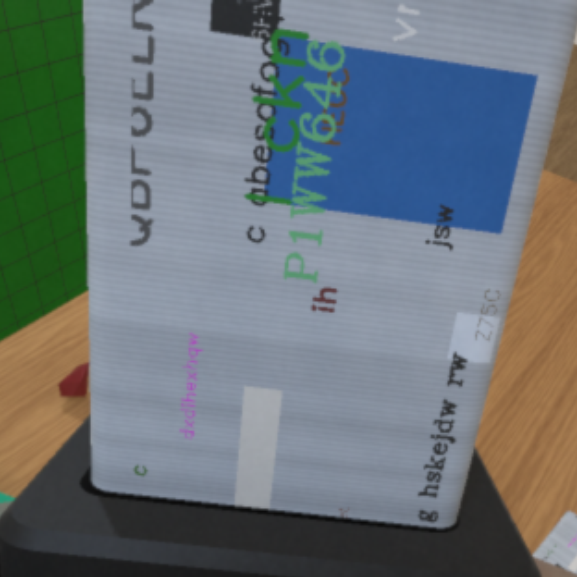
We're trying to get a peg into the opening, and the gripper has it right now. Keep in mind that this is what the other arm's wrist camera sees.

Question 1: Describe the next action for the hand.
It's lined up and straight, so slide it straight in.
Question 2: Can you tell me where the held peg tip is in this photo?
[285, 433]
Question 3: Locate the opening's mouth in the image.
[282, 435]
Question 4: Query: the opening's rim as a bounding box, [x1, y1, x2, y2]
[69, 368, 465, 536]
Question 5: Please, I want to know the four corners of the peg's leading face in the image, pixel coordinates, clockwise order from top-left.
[168, 368], [413, 398], [460, 530], [84, 488]
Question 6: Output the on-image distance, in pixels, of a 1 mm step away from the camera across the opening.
3.1
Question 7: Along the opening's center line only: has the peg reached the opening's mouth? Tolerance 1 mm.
Yes
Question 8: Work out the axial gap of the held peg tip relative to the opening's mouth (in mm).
0 mm
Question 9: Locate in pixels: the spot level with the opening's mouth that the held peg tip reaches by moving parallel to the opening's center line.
[285, 435]
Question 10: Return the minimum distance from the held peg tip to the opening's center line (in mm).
0 mm
